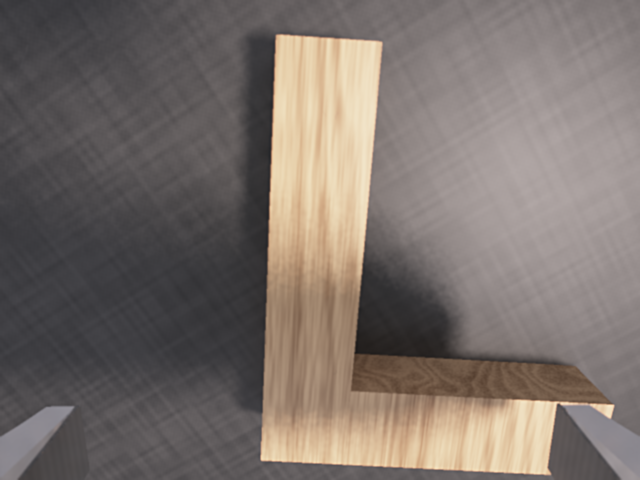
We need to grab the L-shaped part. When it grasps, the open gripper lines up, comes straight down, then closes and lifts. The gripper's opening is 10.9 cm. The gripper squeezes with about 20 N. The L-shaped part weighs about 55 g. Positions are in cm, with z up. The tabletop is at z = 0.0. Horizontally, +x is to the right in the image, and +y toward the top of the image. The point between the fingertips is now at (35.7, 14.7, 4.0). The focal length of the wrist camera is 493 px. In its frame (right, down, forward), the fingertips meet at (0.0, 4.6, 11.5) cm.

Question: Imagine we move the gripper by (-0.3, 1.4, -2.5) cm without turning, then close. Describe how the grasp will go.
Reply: It's held firmly, and lifts cleanly.
